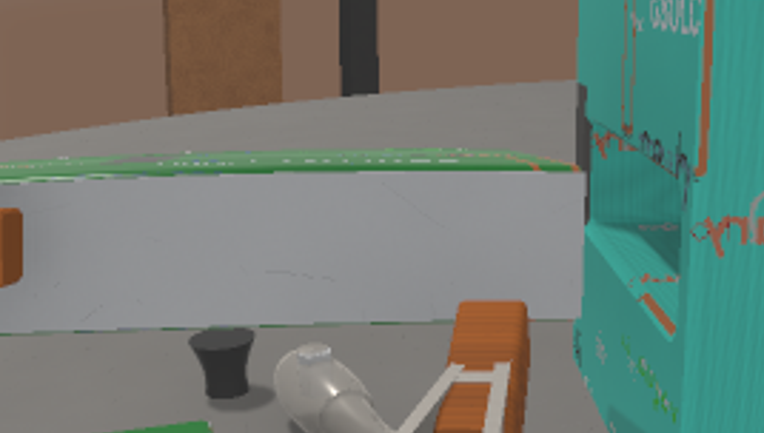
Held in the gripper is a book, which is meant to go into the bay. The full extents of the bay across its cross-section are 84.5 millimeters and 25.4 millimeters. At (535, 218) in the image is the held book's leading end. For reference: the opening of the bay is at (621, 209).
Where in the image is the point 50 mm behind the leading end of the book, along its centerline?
(267, 221)
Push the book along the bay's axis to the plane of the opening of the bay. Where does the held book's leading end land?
(631, 216)
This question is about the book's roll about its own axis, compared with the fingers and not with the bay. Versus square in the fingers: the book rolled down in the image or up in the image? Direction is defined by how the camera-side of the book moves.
Down
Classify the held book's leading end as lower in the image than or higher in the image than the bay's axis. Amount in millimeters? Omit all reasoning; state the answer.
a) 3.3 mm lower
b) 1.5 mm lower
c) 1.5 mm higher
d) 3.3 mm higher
b
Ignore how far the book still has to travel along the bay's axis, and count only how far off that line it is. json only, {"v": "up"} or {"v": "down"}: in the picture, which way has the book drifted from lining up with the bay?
{"v": "down"}
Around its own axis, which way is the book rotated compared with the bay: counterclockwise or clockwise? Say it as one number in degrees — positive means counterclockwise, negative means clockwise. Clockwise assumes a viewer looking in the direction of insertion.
7
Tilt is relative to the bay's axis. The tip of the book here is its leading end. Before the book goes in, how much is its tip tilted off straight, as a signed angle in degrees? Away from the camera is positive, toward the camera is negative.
+3°
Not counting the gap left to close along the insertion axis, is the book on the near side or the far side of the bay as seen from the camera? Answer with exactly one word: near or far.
near
